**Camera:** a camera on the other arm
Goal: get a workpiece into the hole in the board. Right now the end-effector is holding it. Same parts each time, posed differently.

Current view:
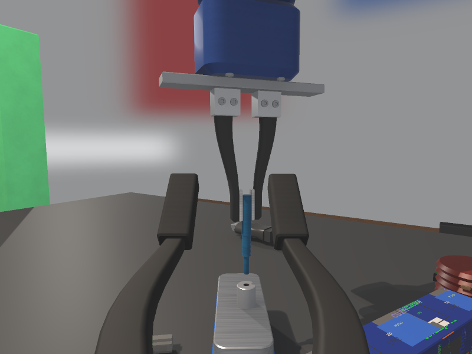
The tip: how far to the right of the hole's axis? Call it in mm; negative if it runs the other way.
0.0
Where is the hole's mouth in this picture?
(246, 284)
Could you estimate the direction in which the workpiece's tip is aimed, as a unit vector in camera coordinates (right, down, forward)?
[0.00, 0.99, 0.10]

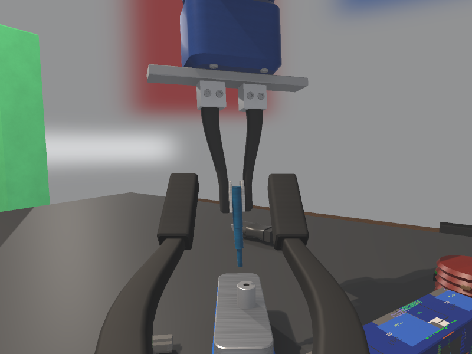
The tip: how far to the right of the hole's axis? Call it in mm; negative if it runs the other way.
-4.2
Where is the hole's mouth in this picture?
(246, 284)
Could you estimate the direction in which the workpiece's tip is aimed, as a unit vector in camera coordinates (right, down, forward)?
[0.05, 1.00, 0.08]
